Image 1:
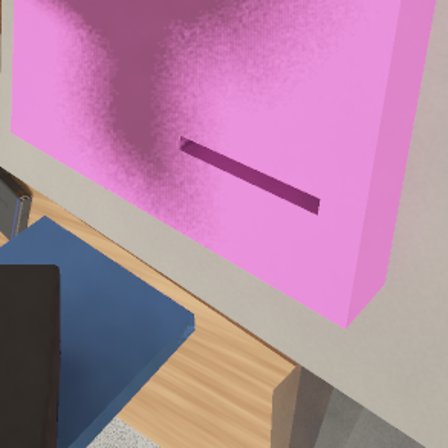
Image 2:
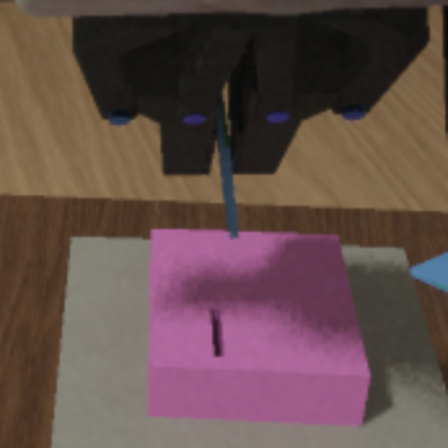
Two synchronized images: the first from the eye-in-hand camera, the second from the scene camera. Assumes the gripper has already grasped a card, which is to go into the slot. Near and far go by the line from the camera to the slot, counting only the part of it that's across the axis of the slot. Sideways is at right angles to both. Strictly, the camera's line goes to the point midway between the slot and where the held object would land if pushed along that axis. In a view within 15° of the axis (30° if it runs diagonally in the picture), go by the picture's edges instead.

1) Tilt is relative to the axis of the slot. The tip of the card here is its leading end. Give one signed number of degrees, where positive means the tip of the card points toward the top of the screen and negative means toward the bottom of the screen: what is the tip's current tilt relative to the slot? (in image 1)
7

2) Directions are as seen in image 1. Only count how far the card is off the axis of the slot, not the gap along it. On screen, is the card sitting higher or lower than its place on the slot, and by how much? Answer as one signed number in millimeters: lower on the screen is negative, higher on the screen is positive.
-1.4 mm

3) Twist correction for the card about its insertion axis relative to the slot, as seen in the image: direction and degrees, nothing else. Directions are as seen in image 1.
clockwise 2°

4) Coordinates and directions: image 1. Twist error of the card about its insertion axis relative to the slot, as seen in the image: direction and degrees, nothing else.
counterclockwise 2°

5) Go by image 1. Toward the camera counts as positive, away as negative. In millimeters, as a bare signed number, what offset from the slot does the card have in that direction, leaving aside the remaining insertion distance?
1.5

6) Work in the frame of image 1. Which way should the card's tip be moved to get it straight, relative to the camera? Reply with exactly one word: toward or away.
away
